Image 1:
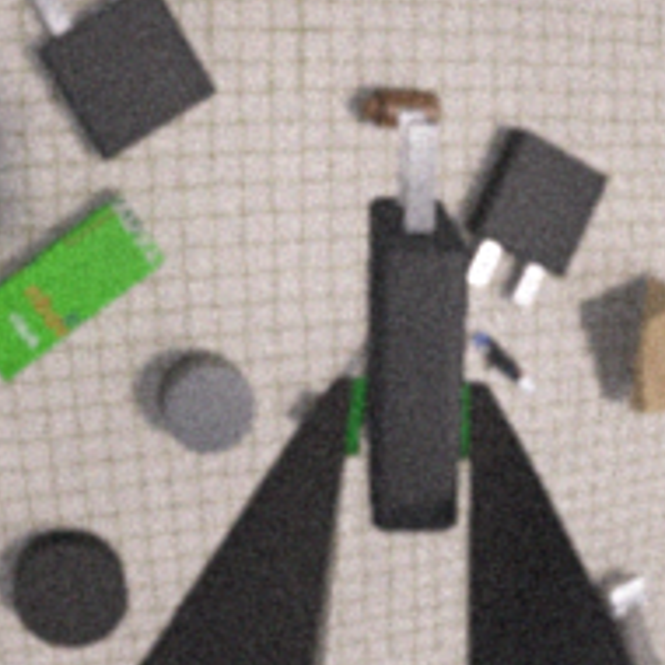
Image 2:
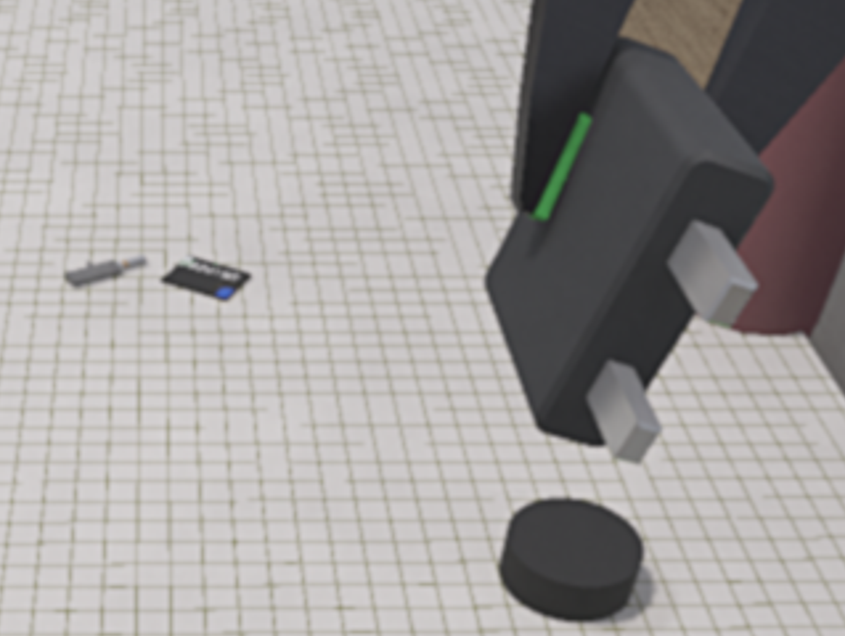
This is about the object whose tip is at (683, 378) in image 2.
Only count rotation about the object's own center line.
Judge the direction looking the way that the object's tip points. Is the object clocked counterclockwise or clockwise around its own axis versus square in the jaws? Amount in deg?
6° clockwise
